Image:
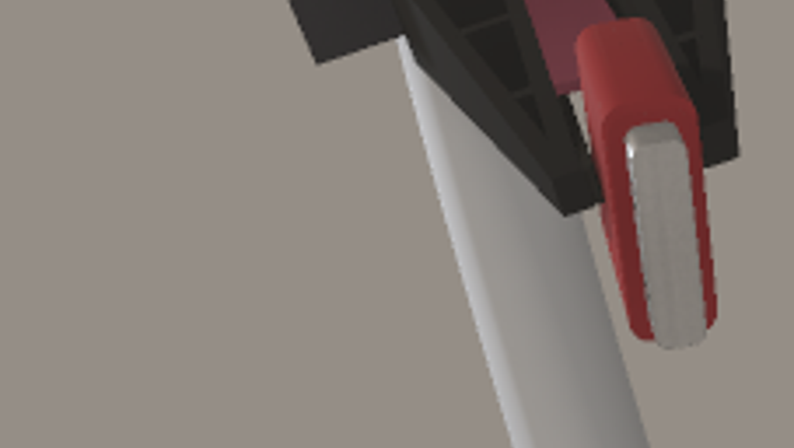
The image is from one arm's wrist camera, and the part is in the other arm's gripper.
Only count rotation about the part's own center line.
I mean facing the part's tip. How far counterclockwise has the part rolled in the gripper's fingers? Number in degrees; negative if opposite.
-9

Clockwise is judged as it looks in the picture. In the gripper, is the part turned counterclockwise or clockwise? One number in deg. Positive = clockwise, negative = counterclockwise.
9
